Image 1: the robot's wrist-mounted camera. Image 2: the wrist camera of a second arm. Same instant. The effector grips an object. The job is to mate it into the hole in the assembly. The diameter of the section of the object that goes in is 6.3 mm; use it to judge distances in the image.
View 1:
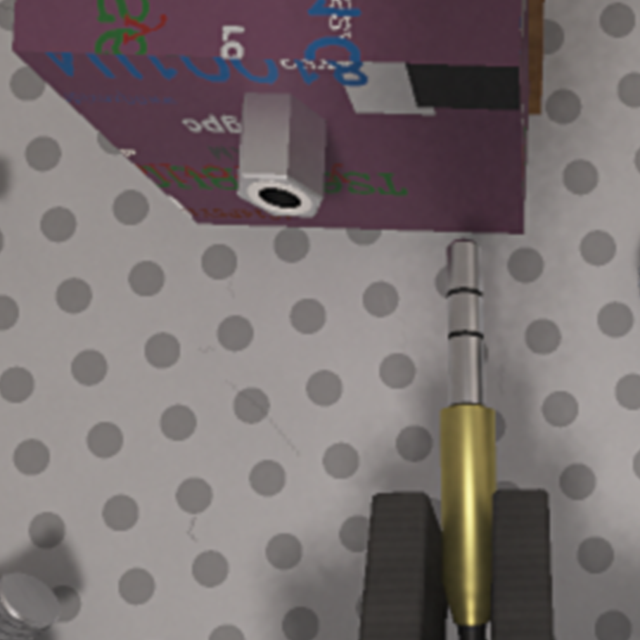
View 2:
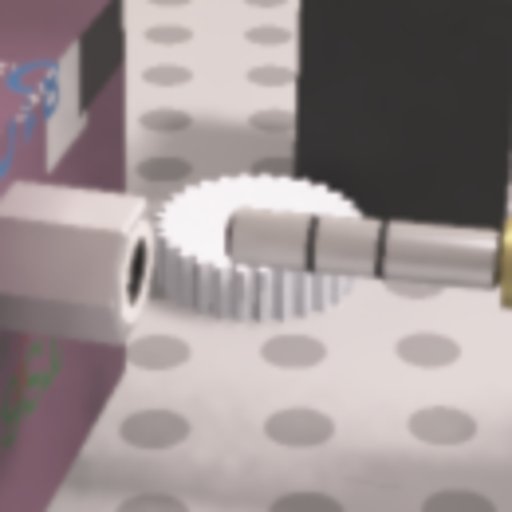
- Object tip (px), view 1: (463, 244)
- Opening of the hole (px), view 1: (280, 198)
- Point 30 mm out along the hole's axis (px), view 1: (271, 382)
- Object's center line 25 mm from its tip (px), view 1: (466, 383)
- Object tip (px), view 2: (227, 235)
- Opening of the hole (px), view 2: (136, 271)
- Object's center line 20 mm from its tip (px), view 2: (411, 253)
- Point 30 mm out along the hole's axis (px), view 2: (452, 312)
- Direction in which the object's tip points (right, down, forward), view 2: [-0.99, -0.08, 0.10]
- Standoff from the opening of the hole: 1.6 mm
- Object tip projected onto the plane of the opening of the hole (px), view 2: (213, 233)
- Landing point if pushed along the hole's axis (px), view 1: (464, 236)
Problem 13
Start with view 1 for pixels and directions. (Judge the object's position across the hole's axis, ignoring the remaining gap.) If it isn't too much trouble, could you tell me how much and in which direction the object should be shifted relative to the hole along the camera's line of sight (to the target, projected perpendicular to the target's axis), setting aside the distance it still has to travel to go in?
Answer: 2.9 mm toward the camera
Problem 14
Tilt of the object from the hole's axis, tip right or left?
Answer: Left
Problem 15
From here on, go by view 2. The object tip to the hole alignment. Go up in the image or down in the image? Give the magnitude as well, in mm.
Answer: 4.8 mm down
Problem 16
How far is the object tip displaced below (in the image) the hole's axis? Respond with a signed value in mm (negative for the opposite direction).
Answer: -4.8
